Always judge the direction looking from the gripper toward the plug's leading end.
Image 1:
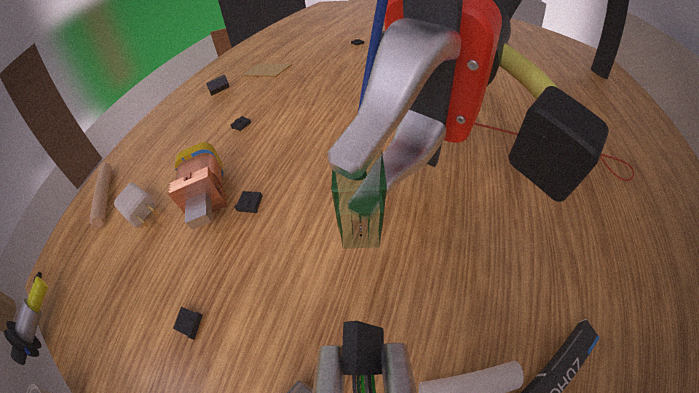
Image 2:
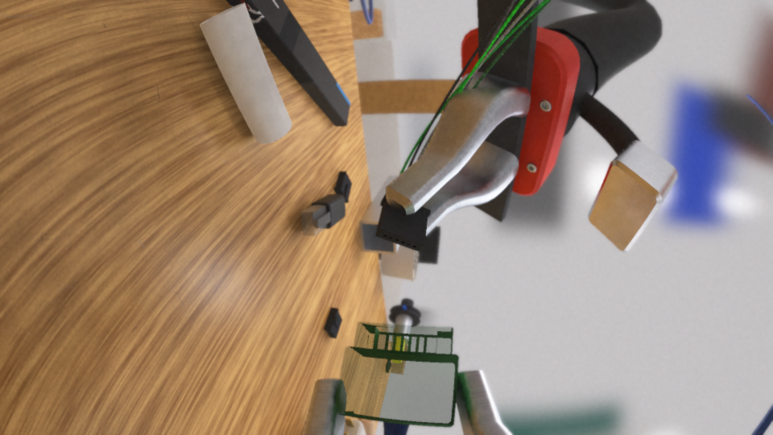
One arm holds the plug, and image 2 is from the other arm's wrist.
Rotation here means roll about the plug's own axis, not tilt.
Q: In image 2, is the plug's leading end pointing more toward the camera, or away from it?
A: toward
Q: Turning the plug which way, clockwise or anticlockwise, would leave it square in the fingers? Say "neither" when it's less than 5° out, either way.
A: clockwise
